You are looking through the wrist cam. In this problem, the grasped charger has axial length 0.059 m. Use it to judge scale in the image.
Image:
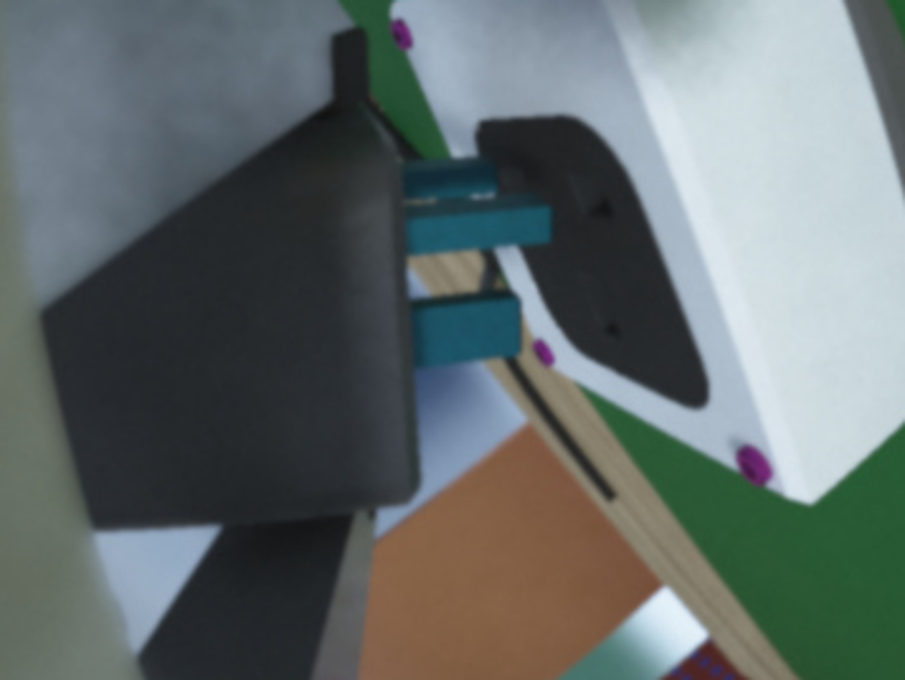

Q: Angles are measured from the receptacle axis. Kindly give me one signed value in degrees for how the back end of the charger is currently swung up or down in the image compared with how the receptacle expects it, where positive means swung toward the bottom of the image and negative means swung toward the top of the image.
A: -22°

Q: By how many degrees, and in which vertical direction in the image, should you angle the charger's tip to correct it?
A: 22° up

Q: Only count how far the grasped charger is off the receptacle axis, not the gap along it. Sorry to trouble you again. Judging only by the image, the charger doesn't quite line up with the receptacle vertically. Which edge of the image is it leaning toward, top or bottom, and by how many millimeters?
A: Top, 2.8 mm

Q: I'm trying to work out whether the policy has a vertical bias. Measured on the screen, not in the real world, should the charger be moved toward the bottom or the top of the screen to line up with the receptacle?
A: Bottom
